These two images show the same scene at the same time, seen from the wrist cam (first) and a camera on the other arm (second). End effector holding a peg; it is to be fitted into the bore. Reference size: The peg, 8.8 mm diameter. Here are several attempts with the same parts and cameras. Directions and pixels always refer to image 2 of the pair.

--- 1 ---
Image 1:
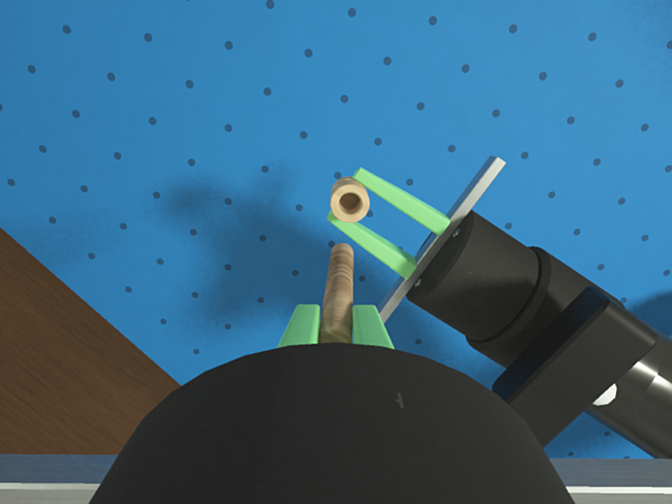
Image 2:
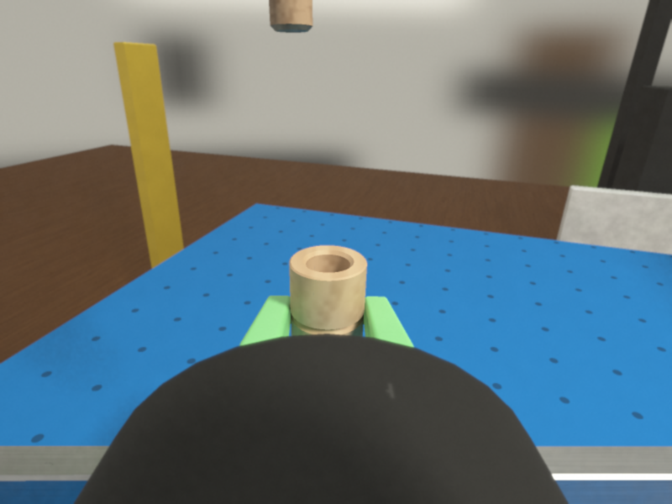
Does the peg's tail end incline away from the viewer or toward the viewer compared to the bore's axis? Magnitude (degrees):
away, 2°
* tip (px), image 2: (291, 31)
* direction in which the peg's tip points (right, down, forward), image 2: [0.00, 0.93, 0.38]

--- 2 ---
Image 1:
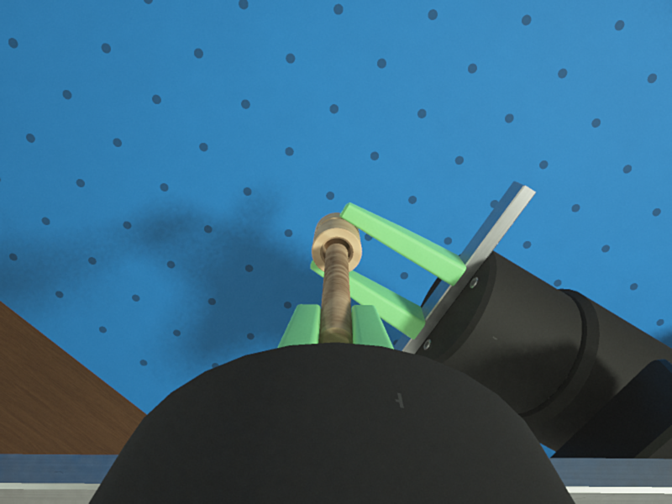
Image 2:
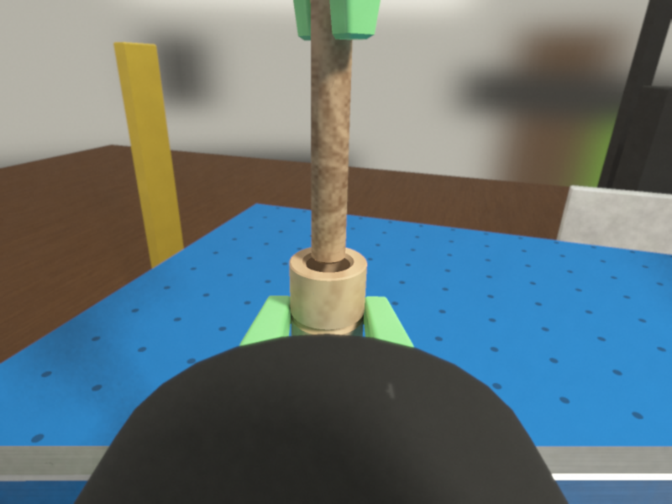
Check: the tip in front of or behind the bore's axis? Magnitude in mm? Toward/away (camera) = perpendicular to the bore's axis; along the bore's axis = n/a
0.0 mm
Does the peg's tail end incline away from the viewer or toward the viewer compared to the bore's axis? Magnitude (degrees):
0°
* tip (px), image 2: (328, 258)
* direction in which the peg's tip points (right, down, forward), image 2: [-0.03, 0.91, 0.41]

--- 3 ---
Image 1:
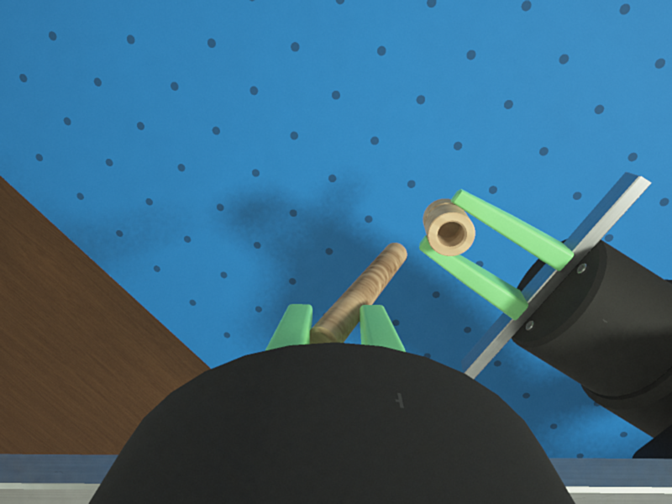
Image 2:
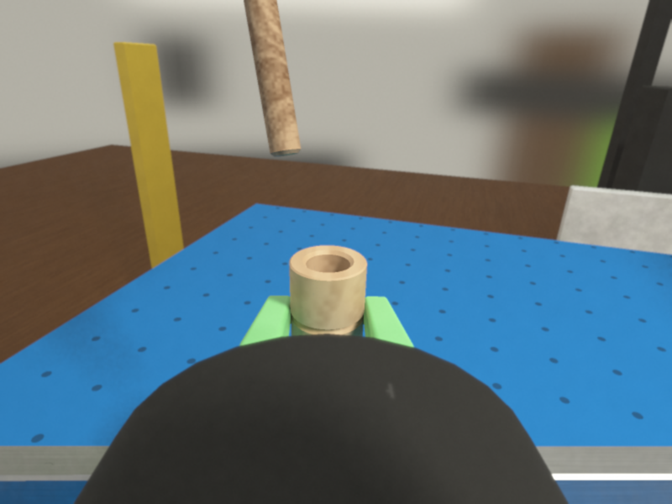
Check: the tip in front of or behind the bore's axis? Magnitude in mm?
behind, 21.3 mm
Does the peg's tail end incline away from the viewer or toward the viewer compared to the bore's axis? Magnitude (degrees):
away, 16°
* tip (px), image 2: (286, 154)
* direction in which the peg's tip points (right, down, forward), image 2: [0.15, 0.98, 0.15]

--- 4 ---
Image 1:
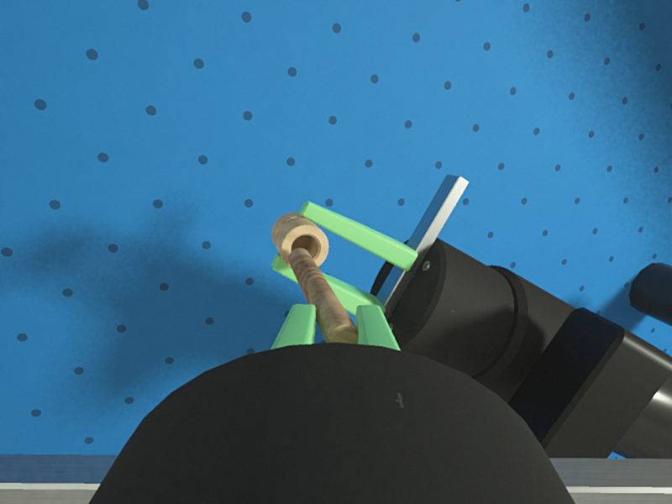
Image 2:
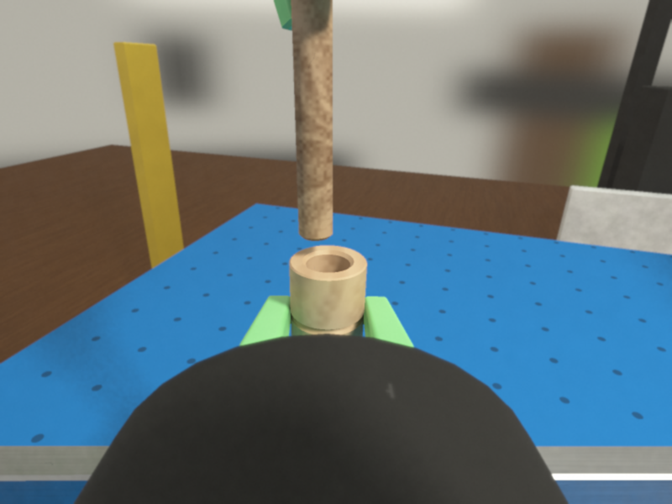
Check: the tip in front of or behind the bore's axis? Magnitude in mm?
behind, 2.7 mm
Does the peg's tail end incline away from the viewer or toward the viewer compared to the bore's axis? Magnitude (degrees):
away, 2°
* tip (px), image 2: (315, 236)
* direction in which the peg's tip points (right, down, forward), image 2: [-0.01, 0.93, 0.38]

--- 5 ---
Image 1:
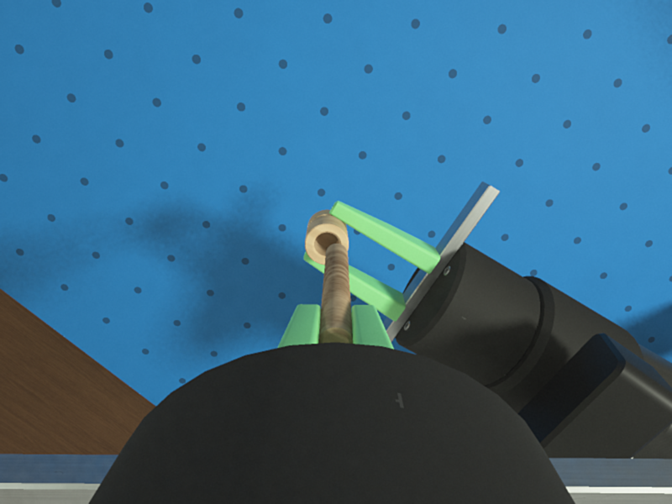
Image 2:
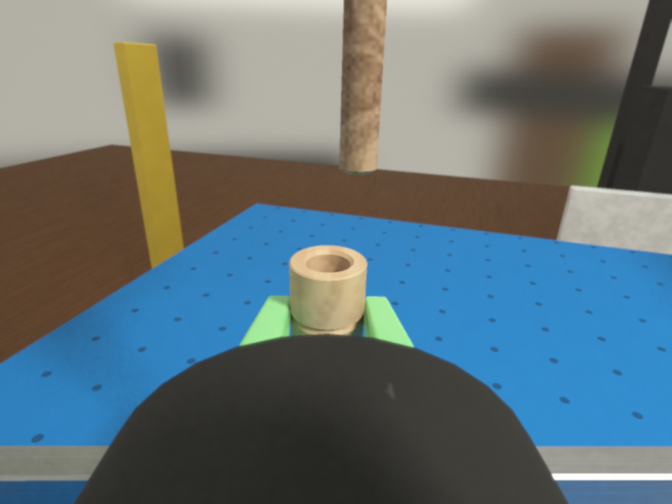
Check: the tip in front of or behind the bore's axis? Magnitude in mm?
in front, 0.8 mm
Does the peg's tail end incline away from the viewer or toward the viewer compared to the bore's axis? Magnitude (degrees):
away, 1°
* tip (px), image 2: (357, 171)
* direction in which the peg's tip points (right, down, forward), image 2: [-0.03, 0.92, 0.38]
